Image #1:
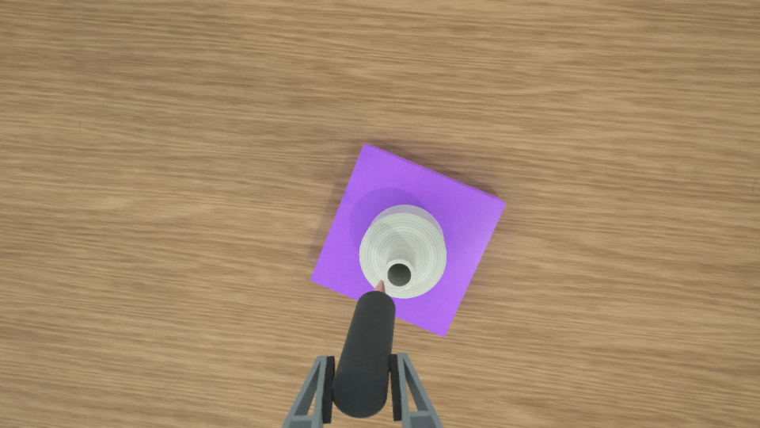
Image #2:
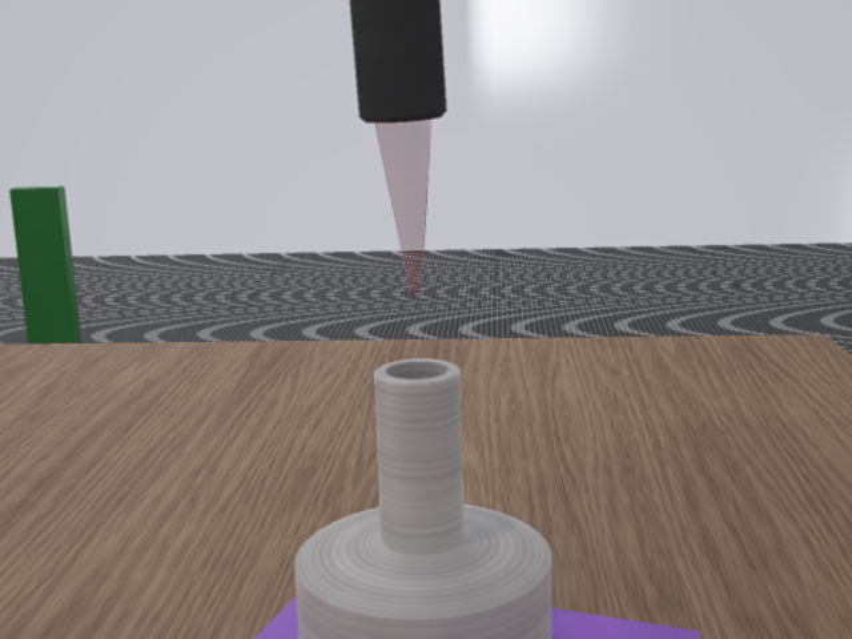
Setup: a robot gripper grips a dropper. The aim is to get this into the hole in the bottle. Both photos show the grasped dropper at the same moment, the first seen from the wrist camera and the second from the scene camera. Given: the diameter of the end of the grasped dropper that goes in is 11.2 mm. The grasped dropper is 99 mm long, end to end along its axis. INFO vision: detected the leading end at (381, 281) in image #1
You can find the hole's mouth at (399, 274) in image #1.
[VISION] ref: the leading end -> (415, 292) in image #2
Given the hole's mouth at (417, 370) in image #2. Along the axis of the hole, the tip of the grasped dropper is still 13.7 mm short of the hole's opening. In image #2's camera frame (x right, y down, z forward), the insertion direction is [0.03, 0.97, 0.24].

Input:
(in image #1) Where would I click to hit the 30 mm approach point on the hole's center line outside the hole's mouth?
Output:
(395, 293)
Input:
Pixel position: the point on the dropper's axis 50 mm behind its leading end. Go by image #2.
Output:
(397, 32)
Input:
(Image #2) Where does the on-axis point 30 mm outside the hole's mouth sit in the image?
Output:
(412, 216)
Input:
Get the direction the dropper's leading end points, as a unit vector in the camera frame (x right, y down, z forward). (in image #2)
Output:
[0.07, 0.96, 0.26]
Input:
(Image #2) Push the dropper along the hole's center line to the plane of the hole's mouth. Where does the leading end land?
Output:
(418, 358)
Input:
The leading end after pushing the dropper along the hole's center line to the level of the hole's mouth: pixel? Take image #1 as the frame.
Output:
(383, 274)
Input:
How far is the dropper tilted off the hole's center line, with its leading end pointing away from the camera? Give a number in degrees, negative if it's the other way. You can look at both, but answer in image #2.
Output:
1.1
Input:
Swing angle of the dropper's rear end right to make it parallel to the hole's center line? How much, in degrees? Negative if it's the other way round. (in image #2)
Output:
2.2
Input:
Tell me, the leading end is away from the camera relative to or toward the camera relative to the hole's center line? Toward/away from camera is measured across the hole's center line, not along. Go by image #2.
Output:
Away
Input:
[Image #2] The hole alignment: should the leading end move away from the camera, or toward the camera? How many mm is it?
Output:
Toward, 8.0 mm
